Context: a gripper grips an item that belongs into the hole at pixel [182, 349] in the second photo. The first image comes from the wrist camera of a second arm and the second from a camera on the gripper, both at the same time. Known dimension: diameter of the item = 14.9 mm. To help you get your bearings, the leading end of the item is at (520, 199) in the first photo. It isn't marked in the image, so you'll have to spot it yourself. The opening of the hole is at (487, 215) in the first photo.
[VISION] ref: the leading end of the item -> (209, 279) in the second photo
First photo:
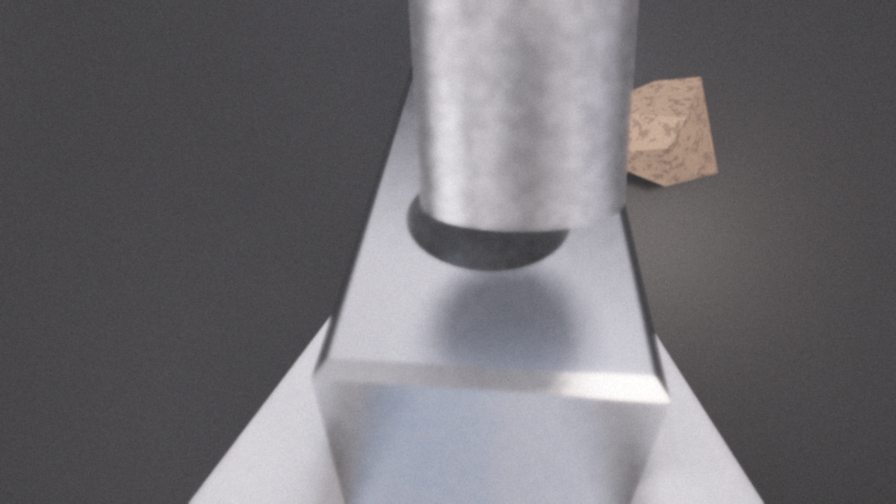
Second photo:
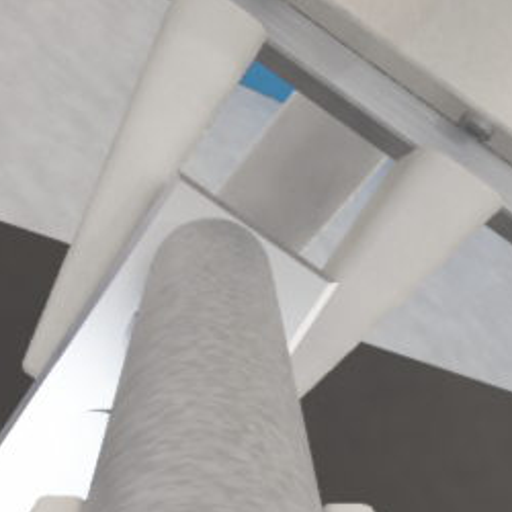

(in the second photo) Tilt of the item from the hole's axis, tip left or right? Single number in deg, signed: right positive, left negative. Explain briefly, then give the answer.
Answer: Tip at (209, 279)
50 mm back along its center line: (206, 400)
If it were straight, that would be at (304, 201)
The difference has a component of 90.3 px left
At about 12.14 px/mm, that's 90.3 / 12.14 = 7.4 mm
Its back end leans asin(7.4 / 50) = 9° that way, so its tip points right
Final answer: 9
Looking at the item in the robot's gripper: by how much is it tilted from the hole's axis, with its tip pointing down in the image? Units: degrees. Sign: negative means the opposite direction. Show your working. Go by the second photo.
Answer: Tip at (209, 279)
50 mm back along its center line: (206, 400)
If it were straight, that would be at (304, 201)
The difference has a component of 195.7 px down in the image
At about 12.34 px/mm, that's 195.7 / 12.34 = 15.9 mm
Its back end leans asin(15.9 / 50) = 19° that way, so its tip points up in the image
Final answer: -19
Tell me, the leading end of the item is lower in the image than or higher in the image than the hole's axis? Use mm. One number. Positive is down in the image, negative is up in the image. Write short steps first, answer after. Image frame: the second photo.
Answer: Tip at (209, 279), hole at (182, 349)
Gap along the axis ≈ 7.7 mm
Pushed straight in, it lands at (200, 287)
Its miss has a component of 62.4 px up in the image
Scale that way ≈ 7.89 px/mm
Offset = 62.4 / 7.89 = 7.9 mm
Final answer: -7.9
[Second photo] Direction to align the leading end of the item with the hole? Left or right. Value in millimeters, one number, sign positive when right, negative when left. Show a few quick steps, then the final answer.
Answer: Tip at (209, 279), hole at (182, 349)
Gap along the axis ≈ 7.7 mm
Pushed straight in, it lands at (200, 287)
Its miss has a component of 18.2 px right
Scale that way ≈ 7.79 px/mm
Offset = 18.2 / 7.79 = 2.3 mm
Final answer: -2.3
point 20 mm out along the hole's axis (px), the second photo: (205, 337)
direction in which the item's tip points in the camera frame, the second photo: [0.09, -0.36, 0.93]
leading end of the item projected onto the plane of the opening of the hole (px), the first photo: (514, 274)
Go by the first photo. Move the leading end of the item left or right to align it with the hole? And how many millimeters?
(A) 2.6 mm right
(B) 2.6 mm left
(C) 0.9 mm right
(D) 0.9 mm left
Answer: B
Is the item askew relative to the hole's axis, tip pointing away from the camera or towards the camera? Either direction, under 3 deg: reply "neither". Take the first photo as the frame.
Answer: towards
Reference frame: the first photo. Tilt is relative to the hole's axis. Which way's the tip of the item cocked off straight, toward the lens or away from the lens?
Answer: Toward
